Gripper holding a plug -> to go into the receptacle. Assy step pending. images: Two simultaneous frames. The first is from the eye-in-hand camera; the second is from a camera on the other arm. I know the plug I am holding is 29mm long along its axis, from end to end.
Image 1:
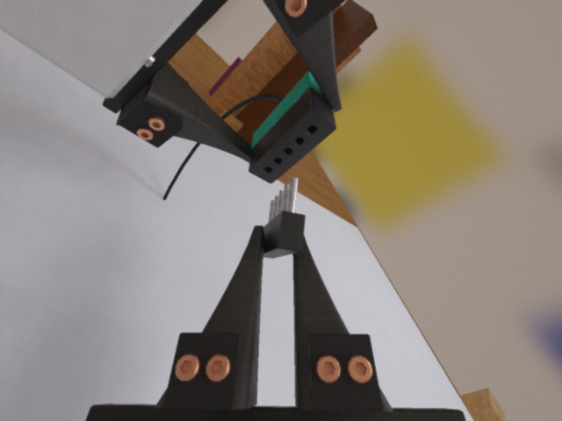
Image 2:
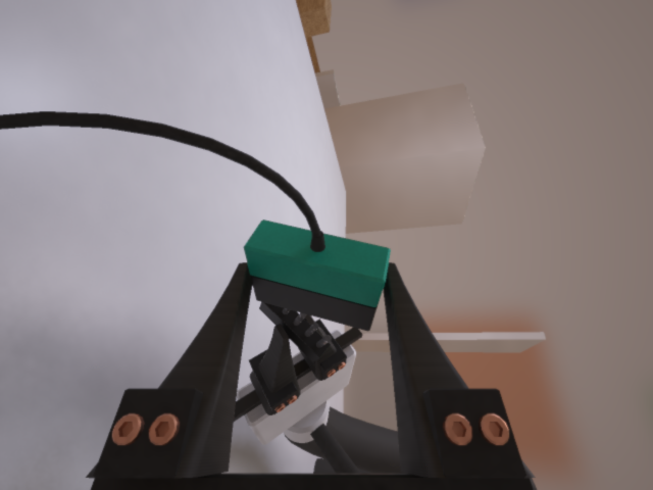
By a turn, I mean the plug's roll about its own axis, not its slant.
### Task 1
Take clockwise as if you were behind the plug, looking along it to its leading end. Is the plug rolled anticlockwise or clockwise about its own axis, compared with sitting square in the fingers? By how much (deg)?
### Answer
clockwise, 17°
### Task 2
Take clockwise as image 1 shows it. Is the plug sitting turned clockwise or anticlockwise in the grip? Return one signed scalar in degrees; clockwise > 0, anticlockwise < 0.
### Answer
+17
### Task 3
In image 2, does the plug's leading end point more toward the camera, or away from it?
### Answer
toward
